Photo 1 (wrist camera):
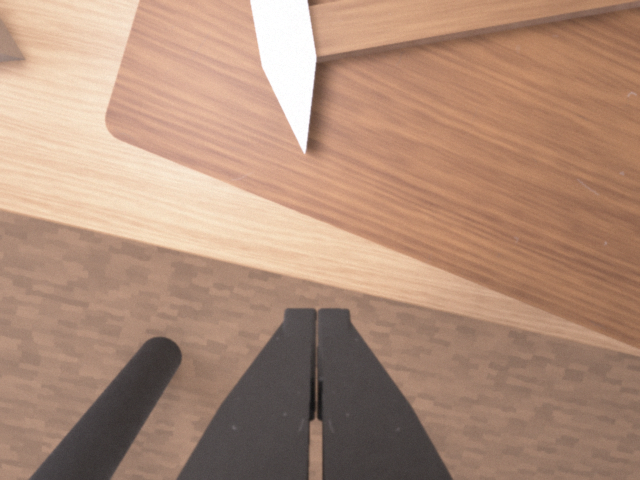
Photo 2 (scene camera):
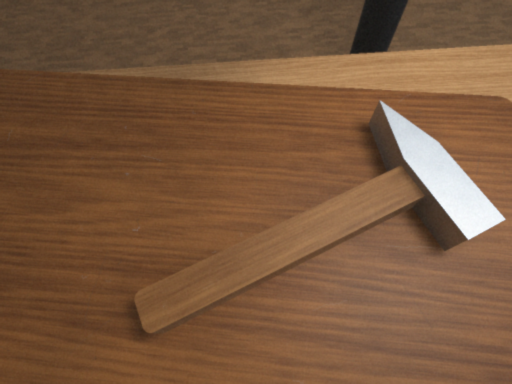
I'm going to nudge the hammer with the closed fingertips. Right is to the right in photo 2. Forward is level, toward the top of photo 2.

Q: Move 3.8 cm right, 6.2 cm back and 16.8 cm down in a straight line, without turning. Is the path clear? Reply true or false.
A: false
